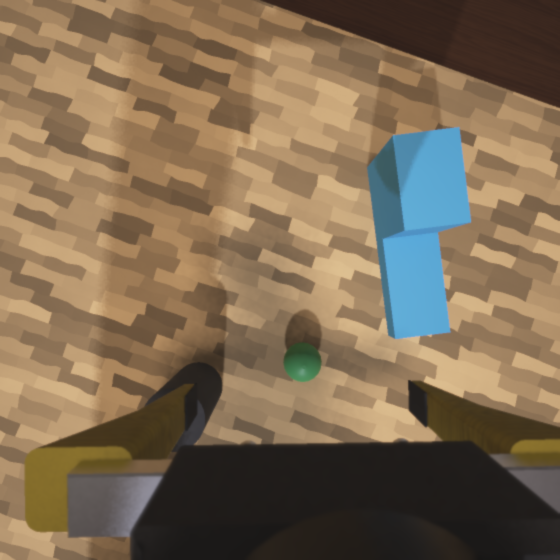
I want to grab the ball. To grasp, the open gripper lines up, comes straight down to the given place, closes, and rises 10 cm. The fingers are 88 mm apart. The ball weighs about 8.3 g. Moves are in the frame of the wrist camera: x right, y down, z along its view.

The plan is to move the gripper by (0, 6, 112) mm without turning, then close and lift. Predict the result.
It's held firmly, and lifts cleanly.
